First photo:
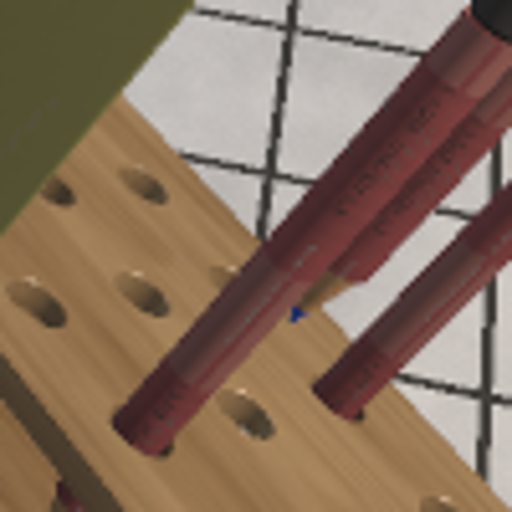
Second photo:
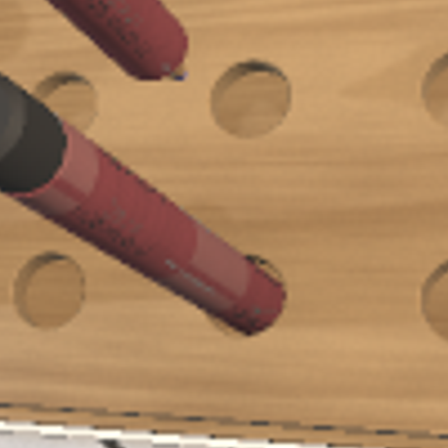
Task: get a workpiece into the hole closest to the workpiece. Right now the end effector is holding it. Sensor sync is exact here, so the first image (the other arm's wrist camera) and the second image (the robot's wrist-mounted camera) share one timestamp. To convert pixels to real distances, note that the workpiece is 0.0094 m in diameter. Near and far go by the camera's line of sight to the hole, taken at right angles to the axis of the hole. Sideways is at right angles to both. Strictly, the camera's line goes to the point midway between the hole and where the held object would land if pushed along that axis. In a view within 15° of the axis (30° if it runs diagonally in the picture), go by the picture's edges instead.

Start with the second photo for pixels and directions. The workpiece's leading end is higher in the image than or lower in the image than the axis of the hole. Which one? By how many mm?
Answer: Lower, 1.6 mm
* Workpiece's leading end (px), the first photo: (290, 321)
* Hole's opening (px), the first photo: (245, 412)
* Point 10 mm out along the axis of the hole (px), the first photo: (282, 373)
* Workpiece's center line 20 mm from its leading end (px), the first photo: (371, 232)
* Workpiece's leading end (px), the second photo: (181, 76)
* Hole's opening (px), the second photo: (248, 98)
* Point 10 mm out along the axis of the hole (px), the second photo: (229, 77)
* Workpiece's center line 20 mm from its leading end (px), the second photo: (134, 29)
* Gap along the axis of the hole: 18.4 mm
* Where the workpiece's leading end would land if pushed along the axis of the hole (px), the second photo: (218, 113)
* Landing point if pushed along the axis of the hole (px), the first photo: (222, 395)
